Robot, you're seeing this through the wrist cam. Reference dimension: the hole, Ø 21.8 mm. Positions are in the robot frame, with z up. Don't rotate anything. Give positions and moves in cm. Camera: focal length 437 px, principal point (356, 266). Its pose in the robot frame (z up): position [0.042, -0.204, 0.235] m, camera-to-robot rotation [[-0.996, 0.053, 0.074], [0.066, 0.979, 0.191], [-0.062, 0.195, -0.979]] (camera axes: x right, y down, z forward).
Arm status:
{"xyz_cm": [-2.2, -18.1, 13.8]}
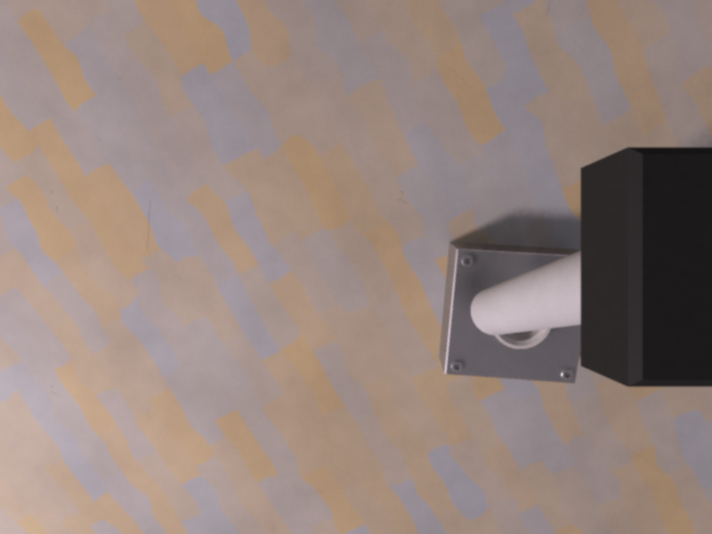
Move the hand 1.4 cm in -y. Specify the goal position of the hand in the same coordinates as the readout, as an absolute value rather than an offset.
[-2.2, -19.5, 13.8]
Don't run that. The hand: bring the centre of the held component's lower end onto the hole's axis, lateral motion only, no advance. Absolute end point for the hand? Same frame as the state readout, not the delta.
[-3.9, -17.1, 13.8]
